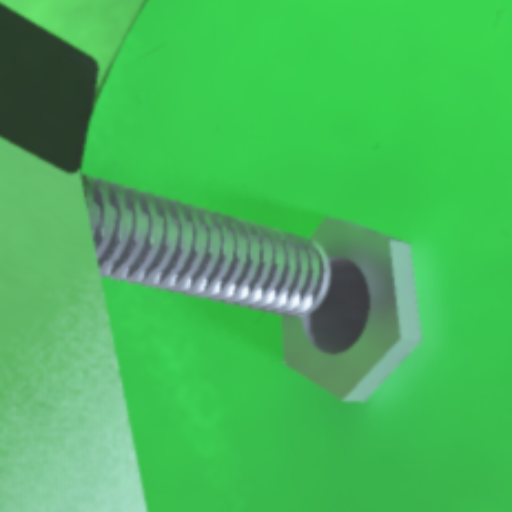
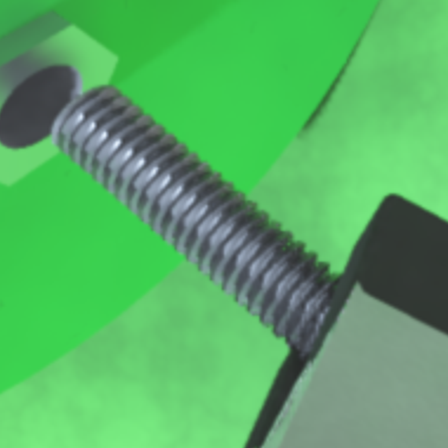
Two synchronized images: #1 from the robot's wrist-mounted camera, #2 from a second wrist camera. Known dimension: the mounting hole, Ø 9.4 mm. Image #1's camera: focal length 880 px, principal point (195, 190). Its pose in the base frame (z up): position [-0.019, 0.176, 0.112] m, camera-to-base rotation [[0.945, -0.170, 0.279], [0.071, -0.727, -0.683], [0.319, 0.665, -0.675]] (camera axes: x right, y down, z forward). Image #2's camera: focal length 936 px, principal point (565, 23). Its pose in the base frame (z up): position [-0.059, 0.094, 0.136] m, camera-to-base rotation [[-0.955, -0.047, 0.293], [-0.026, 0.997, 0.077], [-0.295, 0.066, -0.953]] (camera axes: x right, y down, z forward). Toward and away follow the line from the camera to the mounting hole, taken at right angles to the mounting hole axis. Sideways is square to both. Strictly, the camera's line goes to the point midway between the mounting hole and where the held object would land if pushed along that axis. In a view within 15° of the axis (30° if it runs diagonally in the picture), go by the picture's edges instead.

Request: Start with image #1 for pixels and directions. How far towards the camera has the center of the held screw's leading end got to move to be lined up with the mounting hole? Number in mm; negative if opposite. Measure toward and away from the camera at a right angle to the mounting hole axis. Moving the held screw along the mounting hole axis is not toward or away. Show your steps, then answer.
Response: Image #1: tip at (302, 278), mounting hole at (334, 305)
Image #2: tip at (85, 114), mounting hole at (40, 106)
Let g be the gap along the axis, d the offset away from image #1's camera, and s the offset downward in image #1
s ≈ -2.1 mm
In image #1 it looks 3.4 mm out along the axis: 0.72 g + 0.69 d + 0.01 s = 3.4
In image #2 it looks -1.8 mm across the axis (down is positive): -0.97 d - 0.24 s = -1.8
Solving: g = 2.5 mm, d = 2.4 mm
Answer: 2.4
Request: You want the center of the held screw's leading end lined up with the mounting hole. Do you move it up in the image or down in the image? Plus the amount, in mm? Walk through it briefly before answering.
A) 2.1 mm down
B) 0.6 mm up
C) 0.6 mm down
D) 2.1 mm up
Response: Tip at (302, 278), mounting hole at (334, 305)
Gap along the axis ≈ 2.5 mm
Pushed straight in, it lands at (320, 281)
Its miss has a component of 21.8 px up in the image
Scale that way ≈ 10.24 px/mm
Offset = 21.8 / 10.24 = 2.1 mm
Answer: A
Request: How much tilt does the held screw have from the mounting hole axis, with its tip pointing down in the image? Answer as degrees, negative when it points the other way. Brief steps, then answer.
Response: Tip at (302, 278)
20 mm back along its center line: (137, 237)
If it were straight, that would be at (126, 250)
The difference has a component of 15.0 px up in the image
At about 11.84 px/mm, that's 15.0 / 11.84 = 1.3 mm
Its rear end leans asin(1.3 / 20) = 4° that way, so its tip points down in the image
Answer: 4
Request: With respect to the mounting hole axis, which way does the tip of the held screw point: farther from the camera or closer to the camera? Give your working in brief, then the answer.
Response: Tip at (302, 278)
20 mm back along its center line: (137, 237)
If it were straight, that would be at (126, 250)
The difference has a component of 7.7 px closer to the camera
At about 5.97 px/mm, that's 7.7 / 5.97 = 1.3 mm
Its rear end leans asin(1.3 / 20) = 4° that way, so its tip points farther from the camera
Answer: Farther
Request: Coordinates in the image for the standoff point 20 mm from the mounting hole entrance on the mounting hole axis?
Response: (161, 281)
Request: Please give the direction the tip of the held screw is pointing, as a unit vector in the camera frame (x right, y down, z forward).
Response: [0.77, 0.23, 0.60]
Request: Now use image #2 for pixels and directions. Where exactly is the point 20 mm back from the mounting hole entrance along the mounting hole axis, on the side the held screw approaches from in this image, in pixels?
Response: (197, 217)
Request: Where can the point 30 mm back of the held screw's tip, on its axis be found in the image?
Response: (310, 305)
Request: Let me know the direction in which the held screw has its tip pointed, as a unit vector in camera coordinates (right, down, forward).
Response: [-0.80, -0.56, 0.21]
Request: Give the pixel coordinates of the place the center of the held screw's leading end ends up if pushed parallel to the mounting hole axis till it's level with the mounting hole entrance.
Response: (66, 102)
